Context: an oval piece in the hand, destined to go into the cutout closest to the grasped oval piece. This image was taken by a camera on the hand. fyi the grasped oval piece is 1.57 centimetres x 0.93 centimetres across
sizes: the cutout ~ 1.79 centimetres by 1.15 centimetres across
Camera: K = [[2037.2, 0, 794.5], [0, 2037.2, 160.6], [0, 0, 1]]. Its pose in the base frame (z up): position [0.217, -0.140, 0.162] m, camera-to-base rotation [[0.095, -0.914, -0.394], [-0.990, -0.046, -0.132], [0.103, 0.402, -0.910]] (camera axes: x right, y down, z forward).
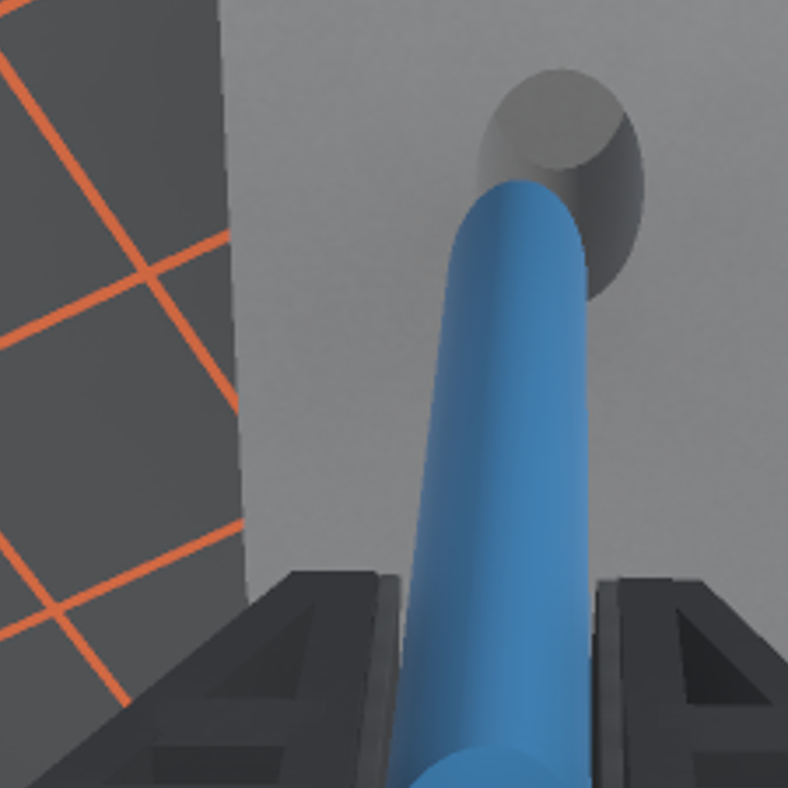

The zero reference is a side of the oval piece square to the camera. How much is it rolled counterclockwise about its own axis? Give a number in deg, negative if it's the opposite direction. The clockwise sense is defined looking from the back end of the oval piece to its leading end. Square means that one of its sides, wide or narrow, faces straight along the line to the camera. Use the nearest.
0
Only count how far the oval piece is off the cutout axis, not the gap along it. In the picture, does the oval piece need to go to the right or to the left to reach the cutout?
It needs to go to the right.
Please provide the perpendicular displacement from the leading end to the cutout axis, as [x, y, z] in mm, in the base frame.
[5.5, -2.6, 0.0]
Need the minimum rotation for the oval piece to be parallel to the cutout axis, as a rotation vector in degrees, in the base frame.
[0, 1, 0]
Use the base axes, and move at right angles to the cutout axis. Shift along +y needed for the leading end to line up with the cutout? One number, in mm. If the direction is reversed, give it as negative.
-2.6
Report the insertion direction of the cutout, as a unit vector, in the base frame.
[0.00, 0.00, -1.00]
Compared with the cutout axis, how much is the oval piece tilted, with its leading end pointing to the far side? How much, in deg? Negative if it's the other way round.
-1
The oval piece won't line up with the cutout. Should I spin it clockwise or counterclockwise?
Spin it 2° counterclockwise.
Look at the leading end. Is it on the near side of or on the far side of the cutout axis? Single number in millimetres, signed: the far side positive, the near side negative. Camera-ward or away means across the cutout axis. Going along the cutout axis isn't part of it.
5.4
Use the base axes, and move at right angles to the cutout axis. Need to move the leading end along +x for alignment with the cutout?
yes
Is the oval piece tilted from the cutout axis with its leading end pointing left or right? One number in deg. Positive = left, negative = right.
0
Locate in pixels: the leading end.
(516,284)
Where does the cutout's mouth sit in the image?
(559,192)
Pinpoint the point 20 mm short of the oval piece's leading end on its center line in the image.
(507,449)
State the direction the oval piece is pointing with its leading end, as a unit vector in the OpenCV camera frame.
[-0.10, -0.43, 0.90]
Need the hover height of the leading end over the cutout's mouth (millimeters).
3.3 mm
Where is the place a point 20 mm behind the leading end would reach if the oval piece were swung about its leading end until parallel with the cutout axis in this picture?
(509,442)
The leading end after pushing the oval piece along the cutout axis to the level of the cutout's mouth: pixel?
(517,262)
